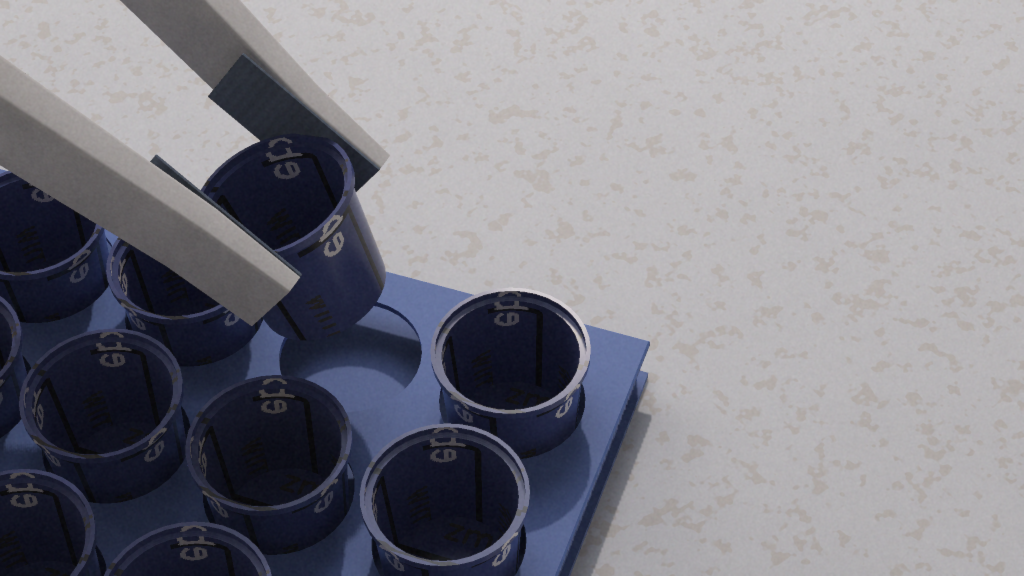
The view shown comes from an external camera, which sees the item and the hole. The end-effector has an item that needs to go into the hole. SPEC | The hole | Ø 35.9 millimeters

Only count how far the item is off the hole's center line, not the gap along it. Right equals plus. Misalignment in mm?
-4.2 mm
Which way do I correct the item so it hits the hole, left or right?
right
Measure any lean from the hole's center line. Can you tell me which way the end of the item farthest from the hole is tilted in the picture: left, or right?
Left
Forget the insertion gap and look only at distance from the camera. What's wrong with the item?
Too close to the camera.
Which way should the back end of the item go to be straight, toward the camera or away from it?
Toward the camera, by 4°.
